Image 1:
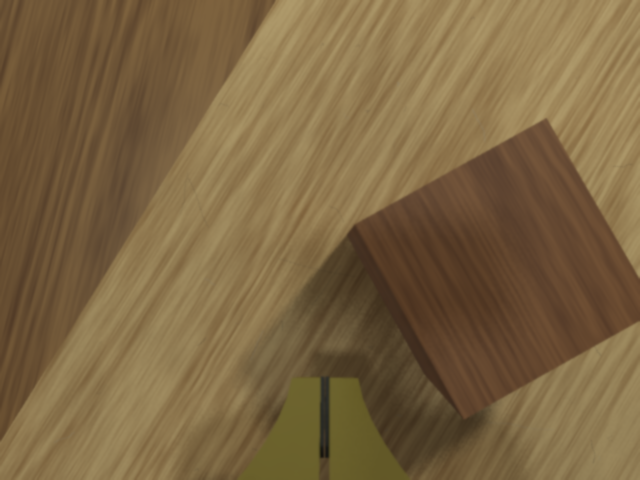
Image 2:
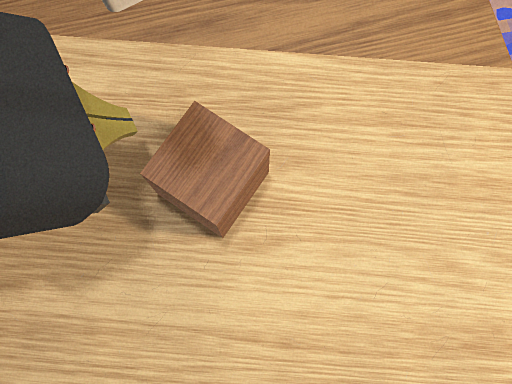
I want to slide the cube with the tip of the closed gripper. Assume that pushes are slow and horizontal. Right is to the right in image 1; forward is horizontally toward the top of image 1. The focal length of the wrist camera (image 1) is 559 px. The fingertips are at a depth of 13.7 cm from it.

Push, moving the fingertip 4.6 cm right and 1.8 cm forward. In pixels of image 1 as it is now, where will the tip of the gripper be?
(511, 311)

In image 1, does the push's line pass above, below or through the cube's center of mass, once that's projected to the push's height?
Below it

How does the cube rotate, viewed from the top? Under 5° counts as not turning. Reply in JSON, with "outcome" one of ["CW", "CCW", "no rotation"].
{"outcome": "CCW"}

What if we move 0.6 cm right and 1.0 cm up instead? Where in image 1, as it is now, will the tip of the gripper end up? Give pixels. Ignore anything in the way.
(351, 391)

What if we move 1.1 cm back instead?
(324, 427)

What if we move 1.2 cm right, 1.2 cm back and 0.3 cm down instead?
(371, 427)

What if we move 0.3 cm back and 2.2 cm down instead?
(324, 376)
